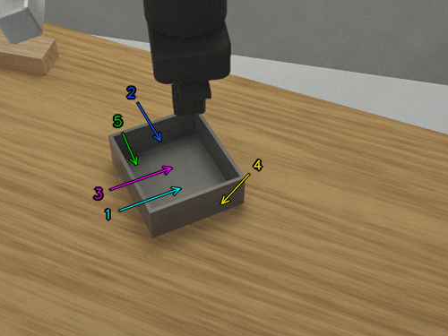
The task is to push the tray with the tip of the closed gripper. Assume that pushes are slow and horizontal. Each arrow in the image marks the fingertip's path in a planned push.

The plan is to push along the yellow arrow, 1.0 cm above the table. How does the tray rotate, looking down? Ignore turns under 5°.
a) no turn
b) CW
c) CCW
b
